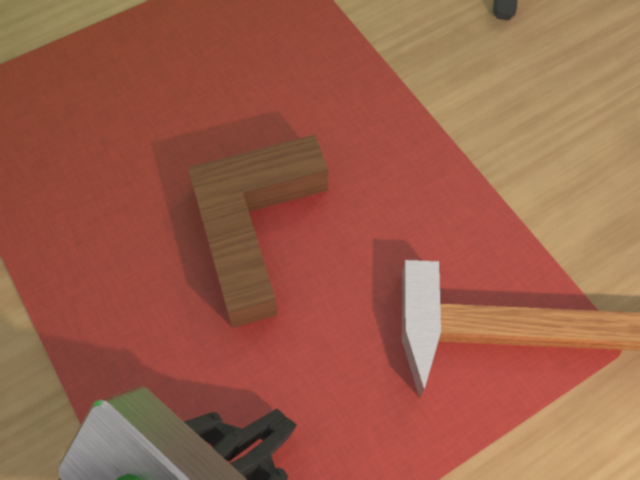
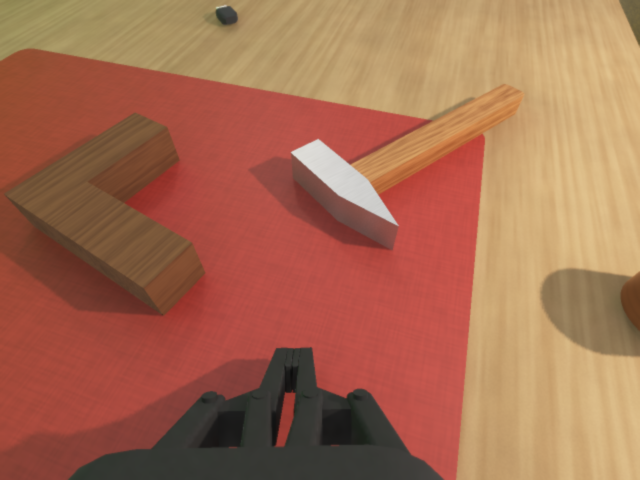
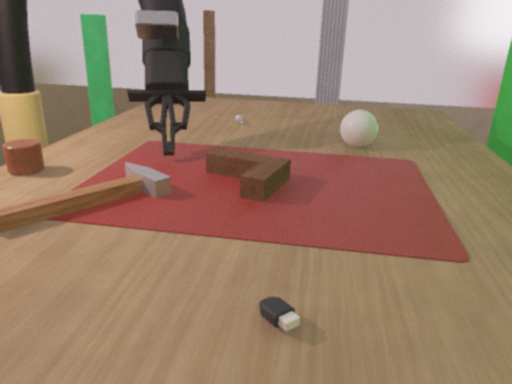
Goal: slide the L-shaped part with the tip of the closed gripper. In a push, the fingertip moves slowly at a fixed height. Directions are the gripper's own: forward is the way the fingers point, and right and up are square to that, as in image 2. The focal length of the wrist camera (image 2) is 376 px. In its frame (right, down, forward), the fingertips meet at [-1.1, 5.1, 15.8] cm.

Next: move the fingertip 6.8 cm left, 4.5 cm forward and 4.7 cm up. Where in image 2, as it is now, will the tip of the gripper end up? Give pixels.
[168, 240]

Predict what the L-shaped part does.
It slides along with almost no turn.
